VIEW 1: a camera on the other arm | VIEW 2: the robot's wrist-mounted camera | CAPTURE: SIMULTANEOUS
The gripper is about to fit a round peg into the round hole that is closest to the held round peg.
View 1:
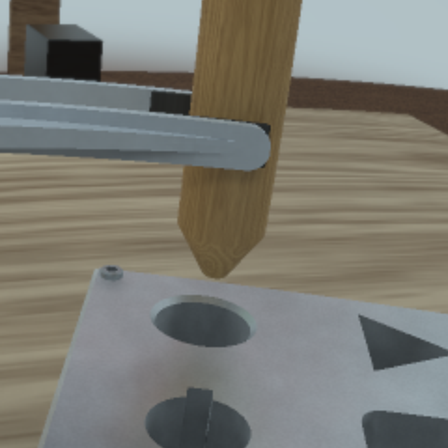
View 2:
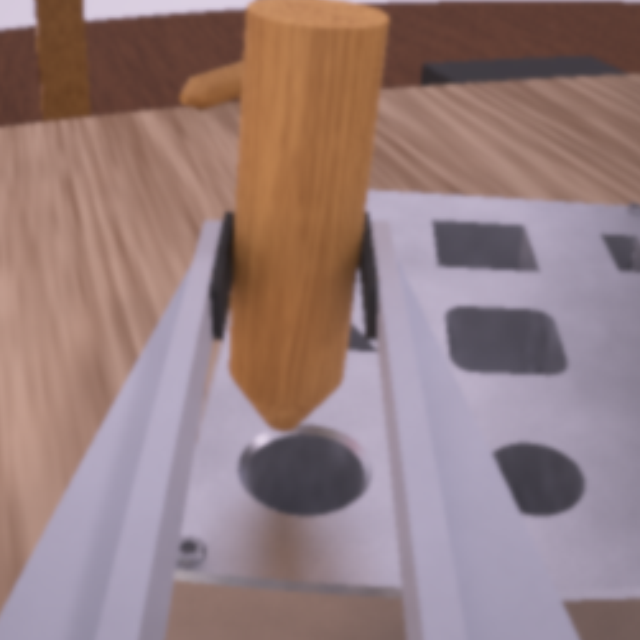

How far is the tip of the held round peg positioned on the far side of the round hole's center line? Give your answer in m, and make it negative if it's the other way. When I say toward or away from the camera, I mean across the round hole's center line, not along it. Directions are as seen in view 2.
0.0017

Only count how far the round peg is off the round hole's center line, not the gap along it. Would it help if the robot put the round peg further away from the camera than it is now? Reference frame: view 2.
No

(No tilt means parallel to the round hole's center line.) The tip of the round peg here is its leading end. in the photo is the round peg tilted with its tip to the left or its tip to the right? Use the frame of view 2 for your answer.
left

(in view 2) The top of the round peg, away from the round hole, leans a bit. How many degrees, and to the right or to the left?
3.2° to the right
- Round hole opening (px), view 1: [203, 319]
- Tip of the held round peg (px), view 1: [214, 272]
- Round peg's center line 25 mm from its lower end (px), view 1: [227, 183]
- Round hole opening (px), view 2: [305, 467]
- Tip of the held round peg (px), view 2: [282, 420]
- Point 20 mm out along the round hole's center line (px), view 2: [307, 393]
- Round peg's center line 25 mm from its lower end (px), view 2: [290, 318]
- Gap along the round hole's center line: 0.0114 m
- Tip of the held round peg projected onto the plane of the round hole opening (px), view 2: [281, 461]
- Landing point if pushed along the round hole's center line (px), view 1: [209, 311]
